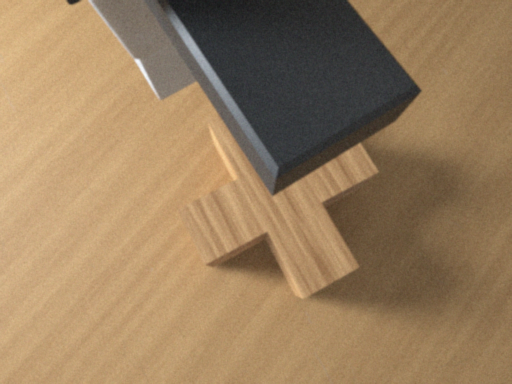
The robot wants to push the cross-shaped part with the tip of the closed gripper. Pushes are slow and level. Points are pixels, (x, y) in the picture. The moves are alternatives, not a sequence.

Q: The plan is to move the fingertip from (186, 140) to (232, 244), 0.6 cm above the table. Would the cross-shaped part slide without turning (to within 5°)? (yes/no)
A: no

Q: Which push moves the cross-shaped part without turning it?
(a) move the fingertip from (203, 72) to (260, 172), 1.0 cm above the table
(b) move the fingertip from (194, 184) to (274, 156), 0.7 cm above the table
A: (a)

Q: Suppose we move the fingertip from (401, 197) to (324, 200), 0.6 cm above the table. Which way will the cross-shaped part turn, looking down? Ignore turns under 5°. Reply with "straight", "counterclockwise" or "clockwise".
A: counterclockwise

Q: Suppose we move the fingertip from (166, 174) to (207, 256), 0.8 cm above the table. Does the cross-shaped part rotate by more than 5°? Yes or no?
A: Yes

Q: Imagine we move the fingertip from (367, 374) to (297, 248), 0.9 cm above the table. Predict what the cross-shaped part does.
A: It slides along with almost no turn.

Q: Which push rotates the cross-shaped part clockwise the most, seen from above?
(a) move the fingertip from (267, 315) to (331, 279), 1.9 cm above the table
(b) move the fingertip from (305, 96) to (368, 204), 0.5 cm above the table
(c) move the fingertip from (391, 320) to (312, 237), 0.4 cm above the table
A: (b)

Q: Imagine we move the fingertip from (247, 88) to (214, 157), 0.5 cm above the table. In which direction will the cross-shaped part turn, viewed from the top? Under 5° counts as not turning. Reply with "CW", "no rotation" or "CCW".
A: CCW
